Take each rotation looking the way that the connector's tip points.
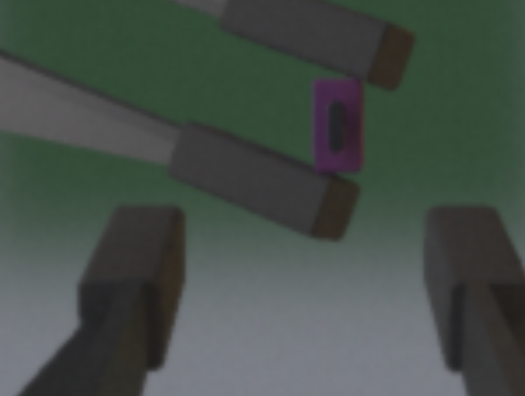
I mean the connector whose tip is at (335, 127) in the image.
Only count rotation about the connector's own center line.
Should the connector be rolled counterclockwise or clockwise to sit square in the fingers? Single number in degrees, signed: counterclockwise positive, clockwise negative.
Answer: 21.1
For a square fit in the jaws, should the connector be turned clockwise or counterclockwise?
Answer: Counterclockwise
